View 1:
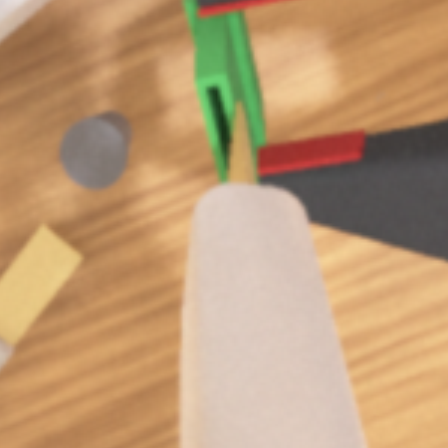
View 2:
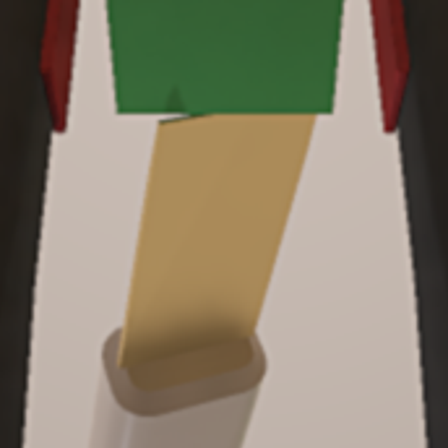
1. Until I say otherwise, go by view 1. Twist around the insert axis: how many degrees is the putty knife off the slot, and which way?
20°, clockwise

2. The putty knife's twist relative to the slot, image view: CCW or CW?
CW

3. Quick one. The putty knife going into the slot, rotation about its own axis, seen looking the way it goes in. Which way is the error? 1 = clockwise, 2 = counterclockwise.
1

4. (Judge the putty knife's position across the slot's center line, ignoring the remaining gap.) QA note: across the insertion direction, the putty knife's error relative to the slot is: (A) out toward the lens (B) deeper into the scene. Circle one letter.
B

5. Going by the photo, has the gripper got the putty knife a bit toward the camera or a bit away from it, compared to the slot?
A bit away from the camera, 1.7 mm.

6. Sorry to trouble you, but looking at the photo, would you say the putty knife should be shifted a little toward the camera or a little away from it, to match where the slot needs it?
toward

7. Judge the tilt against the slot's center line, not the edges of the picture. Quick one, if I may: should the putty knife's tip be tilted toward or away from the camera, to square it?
Toward

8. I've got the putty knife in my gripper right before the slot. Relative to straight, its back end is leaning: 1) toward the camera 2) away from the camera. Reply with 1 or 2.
1
